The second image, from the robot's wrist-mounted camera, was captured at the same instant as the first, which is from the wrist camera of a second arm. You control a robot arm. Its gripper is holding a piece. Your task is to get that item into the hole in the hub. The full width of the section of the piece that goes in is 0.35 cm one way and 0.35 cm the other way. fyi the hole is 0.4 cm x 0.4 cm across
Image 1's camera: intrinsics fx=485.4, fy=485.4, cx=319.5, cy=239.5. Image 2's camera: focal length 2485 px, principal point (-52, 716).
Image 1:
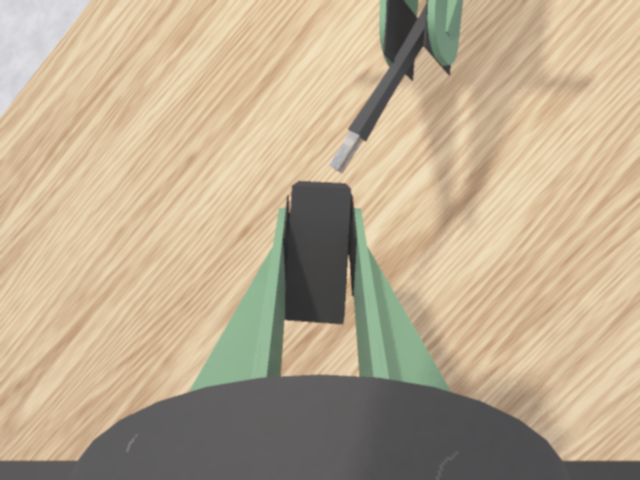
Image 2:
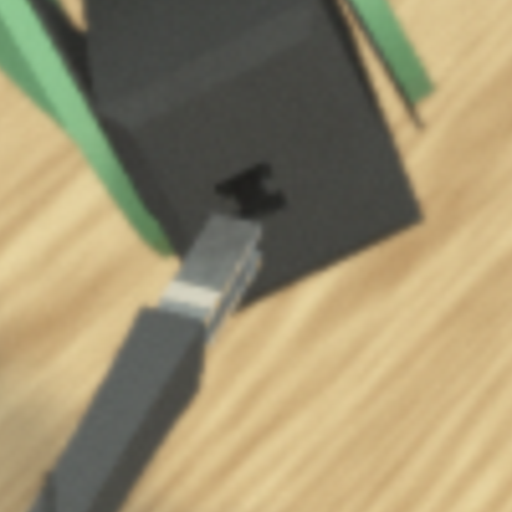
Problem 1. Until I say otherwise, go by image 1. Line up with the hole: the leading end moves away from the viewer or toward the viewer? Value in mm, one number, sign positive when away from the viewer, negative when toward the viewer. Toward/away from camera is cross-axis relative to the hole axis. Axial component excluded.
0.1
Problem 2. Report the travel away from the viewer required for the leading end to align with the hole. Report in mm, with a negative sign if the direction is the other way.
0.1
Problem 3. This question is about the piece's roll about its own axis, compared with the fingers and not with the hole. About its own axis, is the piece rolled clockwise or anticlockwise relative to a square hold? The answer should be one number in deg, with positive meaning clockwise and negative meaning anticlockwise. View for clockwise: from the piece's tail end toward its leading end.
-3
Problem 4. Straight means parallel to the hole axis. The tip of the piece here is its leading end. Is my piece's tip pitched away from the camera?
Yes.
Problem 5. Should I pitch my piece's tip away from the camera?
No.
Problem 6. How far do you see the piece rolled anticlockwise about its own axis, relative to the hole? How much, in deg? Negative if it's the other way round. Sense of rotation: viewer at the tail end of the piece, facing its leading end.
-29
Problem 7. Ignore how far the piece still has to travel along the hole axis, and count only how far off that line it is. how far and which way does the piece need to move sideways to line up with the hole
1.7 mm left
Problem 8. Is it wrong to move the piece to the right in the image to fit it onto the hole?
Yes
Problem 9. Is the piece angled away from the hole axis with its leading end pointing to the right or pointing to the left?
Left
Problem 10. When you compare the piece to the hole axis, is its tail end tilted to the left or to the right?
Right
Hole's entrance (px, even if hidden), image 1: (329, 186)
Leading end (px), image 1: (335, 169)
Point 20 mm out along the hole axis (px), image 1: (332, 121)
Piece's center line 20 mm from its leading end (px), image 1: (370, 113)
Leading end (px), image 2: (237, 238)
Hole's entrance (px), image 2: (251, 196)
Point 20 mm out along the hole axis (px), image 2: (284, 325)
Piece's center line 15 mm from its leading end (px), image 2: (157, 370)
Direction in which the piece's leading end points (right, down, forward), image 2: [0.42, -0.70, 0.58]
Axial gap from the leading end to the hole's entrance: 5.1 mm
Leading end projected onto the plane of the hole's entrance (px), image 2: (230, 207)
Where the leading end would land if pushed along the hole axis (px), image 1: (334, 186)
